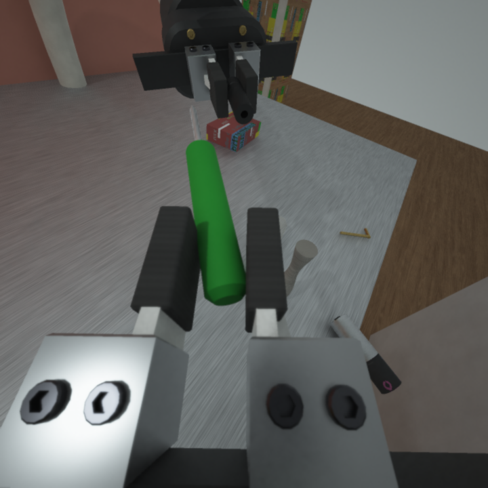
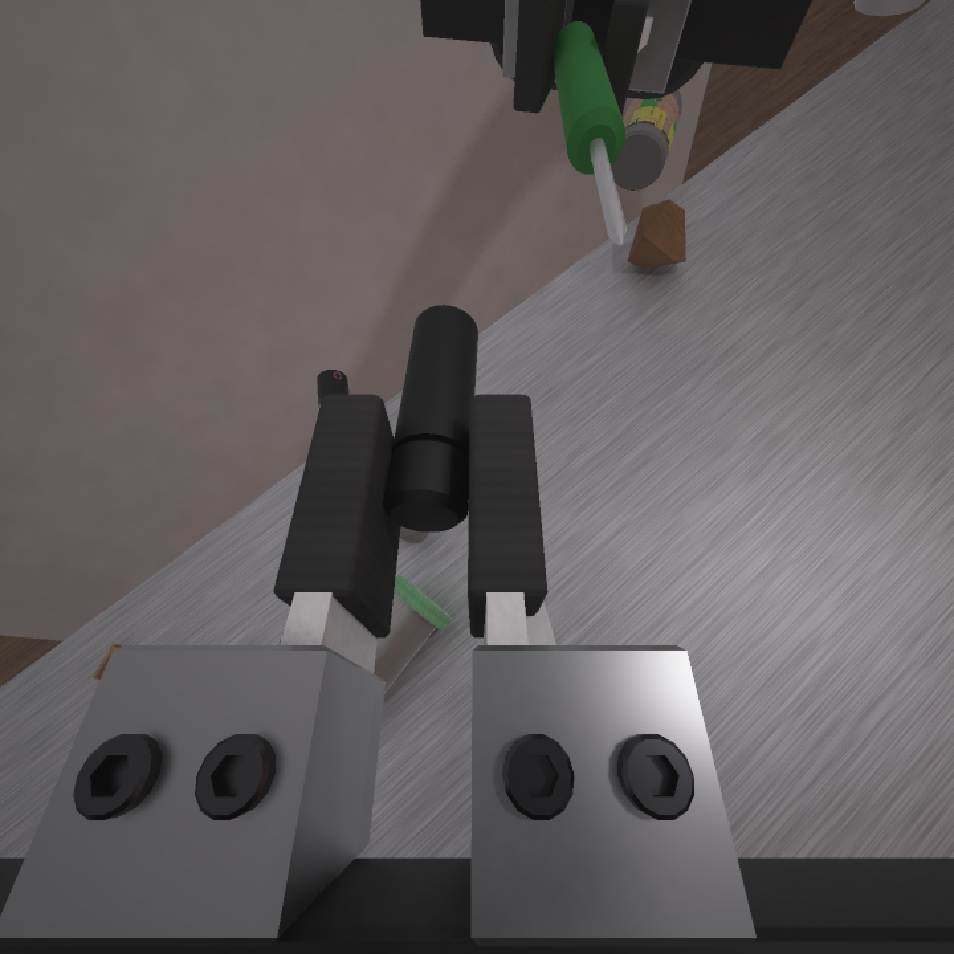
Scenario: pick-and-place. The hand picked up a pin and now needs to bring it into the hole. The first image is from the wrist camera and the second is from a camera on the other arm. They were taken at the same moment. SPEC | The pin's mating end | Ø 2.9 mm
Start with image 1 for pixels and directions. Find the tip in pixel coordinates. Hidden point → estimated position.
(192, 105)
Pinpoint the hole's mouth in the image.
(244, 114)
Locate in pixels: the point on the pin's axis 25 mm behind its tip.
(197, 137)
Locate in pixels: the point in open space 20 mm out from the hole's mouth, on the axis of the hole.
(253, 135)
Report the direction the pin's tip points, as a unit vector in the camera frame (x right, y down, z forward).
[-0.22, -0.83, 0.51]
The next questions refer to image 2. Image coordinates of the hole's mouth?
(446, 333)
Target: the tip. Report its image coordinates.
(621, 246)
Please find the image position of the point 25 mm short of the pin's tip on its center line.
(602, 168)
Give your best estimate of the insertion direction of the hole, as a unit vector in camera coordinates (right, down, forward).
[-0.04, 0.85, -0.52]
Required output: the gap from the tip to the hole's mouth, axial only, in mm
8
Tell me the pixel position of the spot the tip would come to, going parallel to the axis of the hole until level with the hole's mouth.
(628, 277)
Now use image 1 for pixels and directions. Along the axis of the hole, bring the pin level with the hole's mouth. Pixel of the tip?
(190, 97)
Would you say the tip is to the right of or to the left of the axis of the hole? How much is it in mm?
23 mm left
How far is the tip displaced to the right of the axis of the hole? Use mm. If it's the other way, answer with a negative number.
-23
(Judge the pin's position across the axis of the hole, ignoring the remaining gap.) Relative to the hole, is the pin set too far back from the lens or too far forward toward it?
Too far forward toward the lens, 16 mm.
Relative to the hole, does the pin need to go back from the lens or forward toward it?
Back from the lens, 16 mm.
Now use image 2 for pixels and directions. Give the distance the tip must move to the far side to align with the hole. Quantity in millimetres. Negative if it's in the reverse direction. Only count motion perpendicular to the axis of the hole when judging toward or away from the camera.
7
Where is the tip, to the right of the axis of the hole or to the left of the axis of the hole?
right
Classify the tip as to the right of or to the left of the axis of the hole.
right
